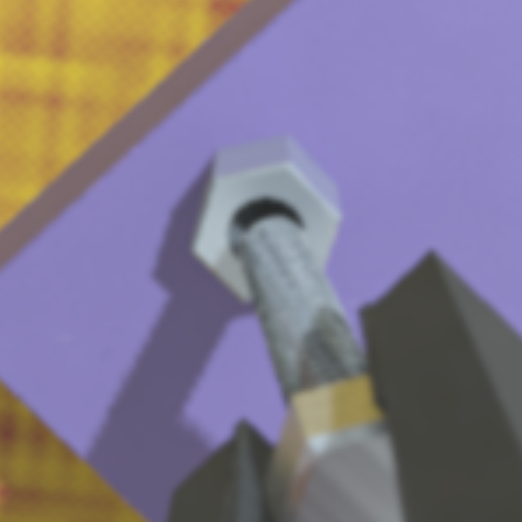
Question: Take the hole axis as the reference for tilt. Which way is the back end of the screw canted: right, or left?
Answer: It's canted right.

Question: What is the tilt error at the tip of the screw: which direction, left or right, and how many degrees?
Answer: Left, 7.6°

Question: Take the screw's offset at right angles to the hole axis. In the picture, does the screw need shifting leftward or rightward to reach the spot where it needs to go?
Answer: It needs shifting leftward.

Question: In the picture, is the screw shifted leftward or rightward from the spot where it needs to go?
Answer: It's shifted rightward.
